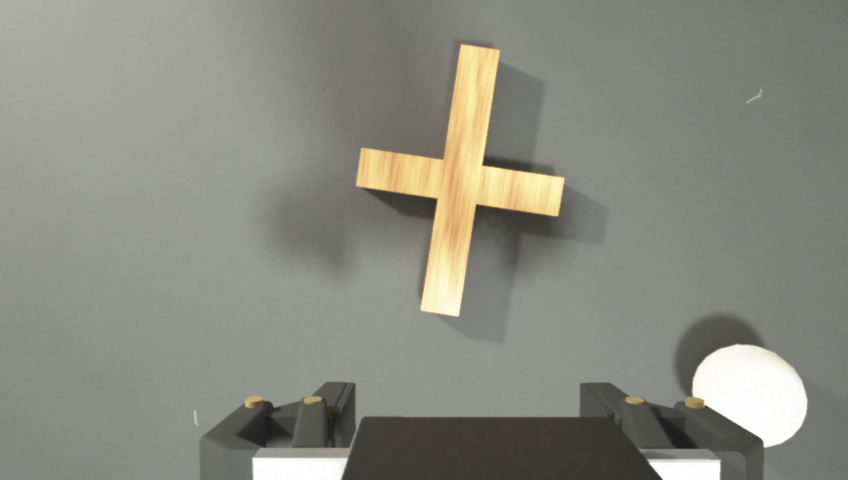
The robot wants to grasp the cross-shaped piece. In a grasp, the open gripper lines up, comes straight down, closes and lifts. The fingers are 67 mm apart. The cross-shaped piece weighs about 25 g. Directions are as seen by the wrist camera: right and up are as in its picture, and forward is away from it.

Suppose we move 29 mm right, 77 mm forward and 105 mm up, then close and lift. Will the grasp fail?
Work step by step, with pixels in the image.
Open fingertips: (443, 113) and (597, 111)
Their height above the table: 4 mm
Way in: clear.
The fingers overlap it by 11 mm from their tips.
Width at the pads: 23 mm
Once gripped, the pads press on it head-on.
Weight: about 25 g
Center of mass: (459, 182), 31 mm horizontally from the middle of where it's gripped
The pads can hold that.
Answer: No

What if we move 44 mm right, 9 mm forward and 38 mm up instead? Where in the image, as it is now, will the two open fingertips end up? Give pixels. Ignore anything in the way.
(497, 279) and (710, 278)

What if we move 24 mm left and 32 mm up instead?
(274, 301) and (497, 300)

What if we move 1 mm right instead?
(358, 406) and (581, 406)

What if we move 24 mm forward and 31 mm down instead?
(364, 476) and (560, 477)
